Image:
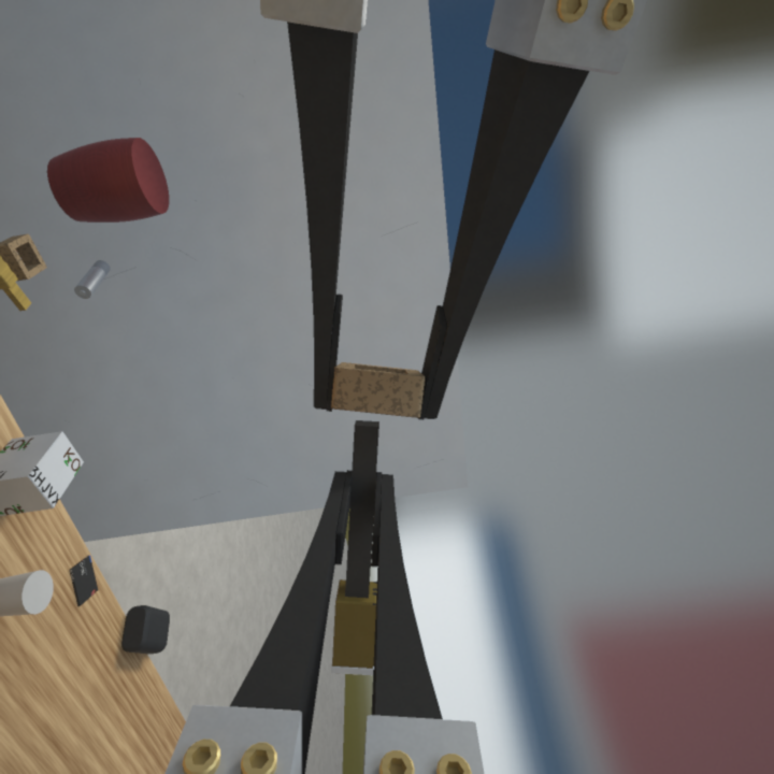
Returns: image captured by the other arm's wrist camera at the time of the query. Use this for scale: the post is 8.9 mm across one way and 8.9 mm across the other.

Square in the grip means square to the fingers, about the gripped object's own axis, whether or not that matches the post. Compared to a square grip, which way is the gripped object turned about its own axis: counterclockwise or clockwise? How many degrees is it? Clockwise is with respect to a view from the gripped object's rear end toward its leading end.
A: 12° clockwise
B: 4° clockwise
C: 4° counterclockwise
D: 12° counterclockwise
B
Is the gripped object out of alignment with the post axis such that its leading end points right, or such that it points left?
left
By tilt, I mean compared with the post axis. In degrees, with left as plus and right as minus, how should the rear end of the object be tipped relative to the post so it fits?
+3°
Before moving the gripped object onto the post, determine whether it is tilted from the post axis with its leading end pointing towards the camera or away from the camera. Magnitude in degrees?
towards, 1°
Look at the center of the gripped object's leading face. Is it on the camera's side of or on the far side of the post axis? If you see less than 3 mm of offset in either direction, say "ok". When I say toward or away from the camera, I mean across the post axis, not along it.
camera's side
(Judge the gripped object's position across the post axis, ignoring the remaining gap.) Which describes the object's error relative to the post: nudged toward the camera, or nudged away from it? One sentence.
It's nudged toward the camera.
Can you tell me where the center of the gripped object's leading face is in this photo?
(376, 406)
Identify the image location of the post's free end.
(367, 423)
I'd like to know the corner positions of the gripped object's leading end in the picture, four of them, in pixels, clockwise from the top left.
(338, 397), (414, 405), (420, 418), (330, 409)
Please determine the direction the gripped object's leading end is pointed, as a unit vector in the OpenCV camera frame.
[-0.11, 0.99, 0.11]
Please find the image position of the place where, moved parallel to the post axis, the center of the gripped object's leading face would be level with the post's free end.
(374, 432)
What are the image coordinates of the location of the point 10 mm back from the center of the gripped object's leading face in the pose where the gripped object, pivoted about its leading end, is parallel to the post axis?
(377, 377)
